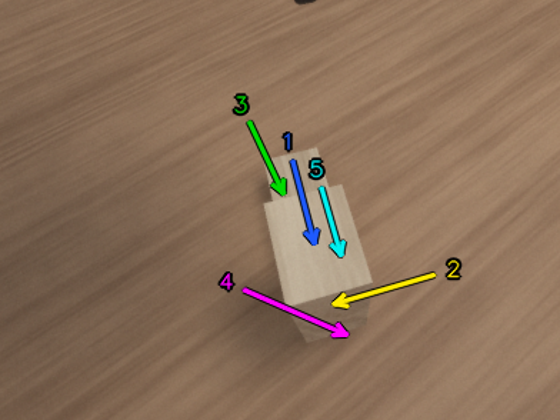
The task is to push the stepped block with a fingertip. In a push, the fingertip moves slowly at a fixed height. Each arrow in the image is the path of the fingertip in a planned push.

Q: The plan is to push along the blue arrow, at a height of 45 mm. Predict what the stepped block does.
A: It slides along with almost no turn.

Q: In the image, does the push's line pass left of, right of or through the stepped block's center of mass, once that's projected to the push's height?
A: Through it

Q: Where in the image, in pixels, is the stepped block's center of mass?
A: [316, 252]

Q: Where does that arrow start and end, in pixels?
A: From [292, 161] to [314, 242]
